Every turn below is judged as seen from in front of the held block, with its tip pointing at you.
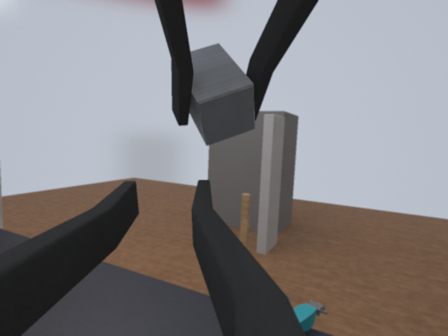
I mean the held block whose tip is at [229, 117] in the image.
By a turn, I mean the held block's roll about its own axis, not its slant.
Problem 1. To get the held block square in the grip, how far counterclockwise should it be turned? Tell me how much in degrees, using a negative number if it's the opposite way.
-17
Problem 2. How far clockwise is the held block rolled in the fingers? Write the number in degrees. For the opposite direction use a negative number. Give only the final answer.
-17
